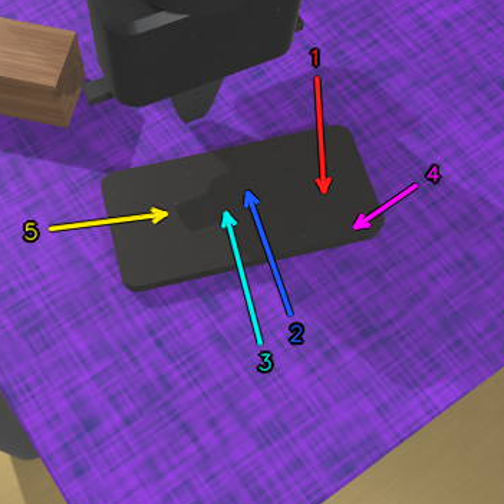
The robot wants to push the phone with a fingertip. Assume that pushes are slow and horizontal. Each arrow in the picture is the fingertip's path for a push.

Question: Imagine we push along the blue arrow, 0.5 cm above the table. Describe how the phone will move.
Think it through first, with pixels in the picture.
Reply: The push goes from (290, 314) to (247, 193).
In the picture, it goes mostly up.
The center of mass is at (240, 205).
The push's line passes right of the center of mass.
Pushing up, right of the center of mass, turns it counterclockwise.
Answer: It slides, and turns counterclockwise by about 15° (seen from above).
